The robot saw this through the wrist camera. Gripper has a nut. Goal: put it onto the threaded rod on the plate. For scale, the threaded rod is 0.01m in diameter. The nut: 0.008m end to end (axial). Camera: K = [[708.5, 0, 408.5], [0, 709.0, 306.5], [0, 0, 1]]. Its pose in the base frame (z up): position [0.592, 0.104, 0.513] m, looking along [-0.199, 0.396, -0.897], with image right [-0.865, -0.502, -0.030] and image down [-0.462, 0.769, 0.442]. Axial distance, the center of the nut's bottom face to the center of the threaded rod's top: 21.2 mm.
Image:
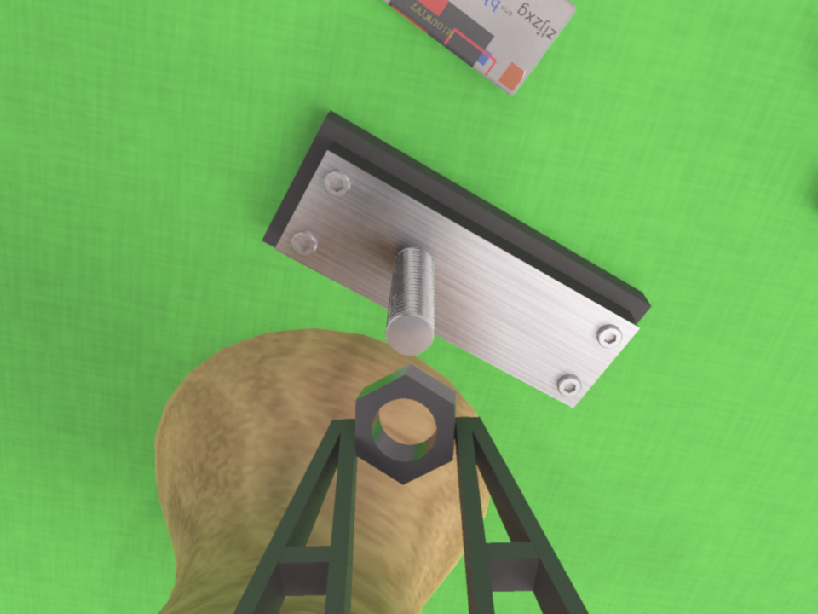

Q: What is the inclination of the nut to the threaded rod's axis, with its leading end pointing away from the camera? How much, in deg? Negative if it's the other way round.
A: 18.3
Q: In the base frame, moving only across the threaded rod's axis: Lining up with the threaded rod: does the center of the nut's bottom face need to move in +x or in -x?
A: +x
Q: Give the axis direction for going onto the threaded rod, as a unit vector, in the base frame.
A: [0.00, 0.00, -1.00]
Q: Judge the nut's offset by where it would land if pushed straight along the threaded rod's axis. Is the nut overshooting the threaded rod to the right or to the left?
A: right
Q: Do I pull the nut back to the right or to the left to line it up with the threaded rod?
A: left
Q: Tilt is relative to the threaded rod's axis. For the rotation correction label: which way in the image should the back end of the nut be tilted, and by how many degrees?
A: Right, 4.8°
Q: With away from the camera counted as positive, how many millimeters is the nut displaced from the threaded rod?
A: 4.2 mm
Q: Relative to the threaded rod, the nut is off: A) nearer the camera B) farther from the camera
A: B
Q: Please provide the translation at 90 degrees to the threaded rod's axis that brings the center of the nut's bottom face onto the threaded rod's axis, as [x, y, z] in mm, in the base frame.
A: [2.6, -3.3, 0.0]
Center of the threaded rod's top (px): x=409, y=335
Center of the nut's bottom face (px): x=409, y=415
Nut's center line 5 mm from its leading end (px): x=406, y=423
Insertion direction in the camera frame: [0.03, -0.44, 0.90]
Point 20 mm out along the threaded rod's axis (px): x=406, y=390
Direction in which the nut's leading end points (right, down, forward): [0.10, -0.13, 0.99]
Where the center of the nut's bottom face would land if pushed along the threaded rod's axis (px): x=412, y=353
